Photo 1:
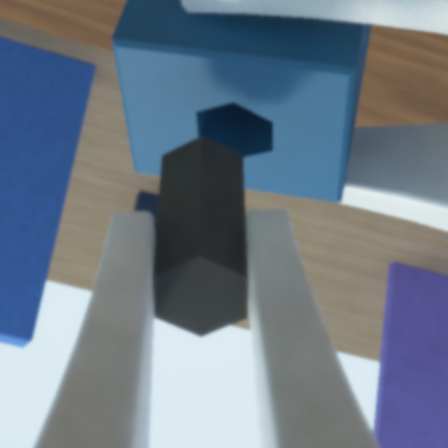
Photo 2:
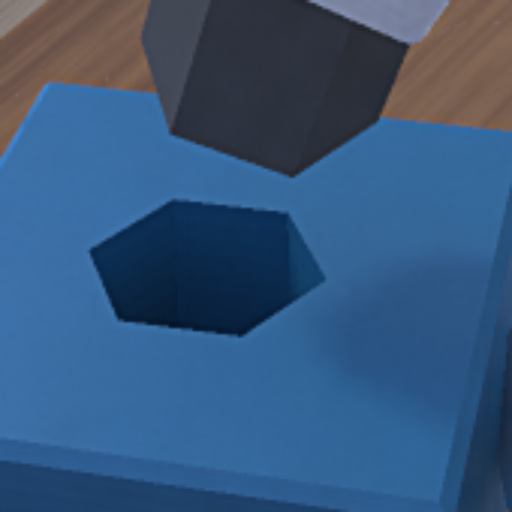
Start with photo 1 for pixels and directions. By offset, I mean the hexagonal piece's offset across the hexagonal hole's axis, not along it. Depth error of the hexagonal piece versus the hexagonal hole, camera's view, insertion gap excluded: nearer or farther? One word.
nearer
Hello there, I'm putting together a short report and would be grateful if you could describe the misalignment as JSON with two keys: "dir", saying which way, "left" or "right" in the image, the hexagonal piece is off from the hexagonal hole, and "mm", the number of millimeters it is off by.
{"dir": "left", "mm": 3.5}
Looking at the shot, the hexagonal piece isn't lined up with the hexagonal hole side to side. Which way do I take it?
Right
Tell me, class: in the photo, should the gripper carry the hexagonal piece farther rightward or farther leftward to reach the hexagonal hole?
It should carry it farther rightward.
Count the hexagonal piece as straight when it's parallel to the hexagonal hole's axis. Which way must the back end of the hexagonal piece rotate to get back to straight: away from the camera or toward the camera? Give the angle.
Away from the camera, 19.5°
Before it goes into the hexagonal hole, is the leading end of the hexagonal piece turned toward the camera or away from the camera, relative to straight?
away
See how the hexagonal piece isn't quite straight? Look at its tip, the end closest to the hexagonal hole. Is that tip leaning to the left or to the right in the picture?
Left
